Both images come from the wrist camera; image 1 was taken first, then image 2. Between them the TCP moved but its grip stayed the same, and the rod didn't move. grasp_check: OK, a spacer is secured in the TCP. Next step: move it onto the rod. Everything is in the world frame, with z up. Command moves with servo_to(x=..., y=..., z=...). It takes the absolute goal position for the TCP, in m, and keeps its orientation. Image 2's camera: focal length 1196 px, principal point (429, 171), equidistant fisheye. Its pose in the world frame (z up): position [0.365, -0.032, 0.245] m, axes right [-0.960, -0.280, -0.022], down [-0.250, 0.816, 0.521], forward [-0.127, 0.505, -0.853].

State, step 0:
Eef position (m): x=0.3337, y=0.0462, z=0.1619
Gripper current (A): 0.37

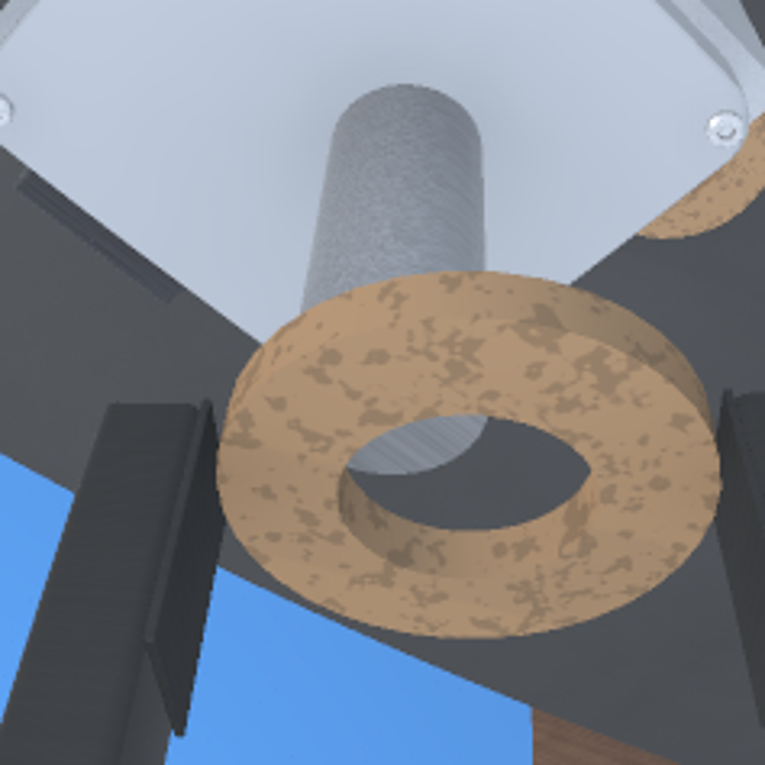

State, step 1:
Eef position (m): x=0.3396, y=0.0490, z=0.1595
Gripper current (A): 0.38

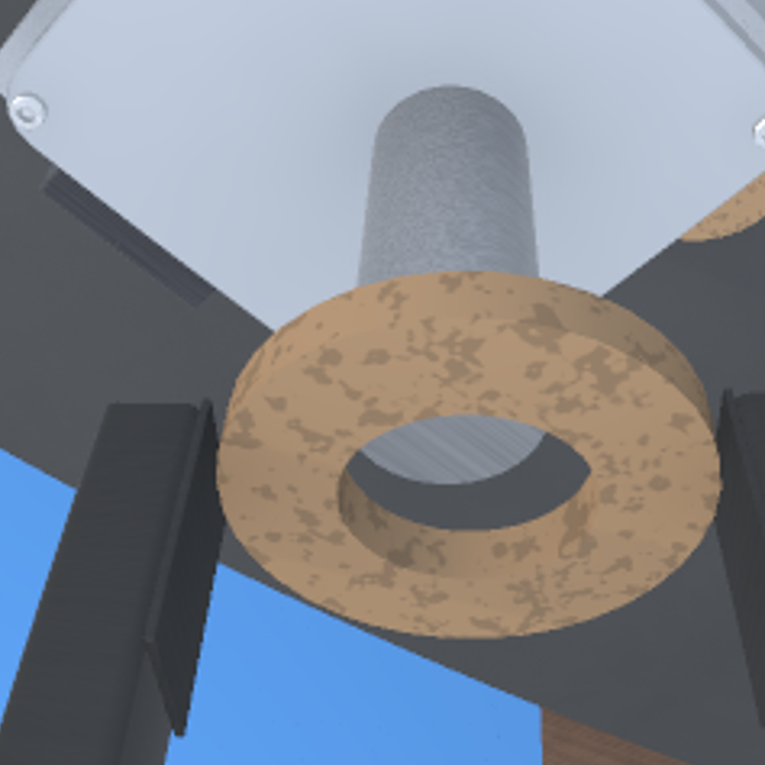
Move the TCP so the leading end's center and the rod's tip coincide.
servo_to(x=0.3419, y=0.0498, z=0.1530)

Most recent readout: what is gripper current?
0.38 A

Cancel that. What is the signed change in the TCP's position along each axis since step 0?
x=0.0059, y=0.0028, z=-0.0024
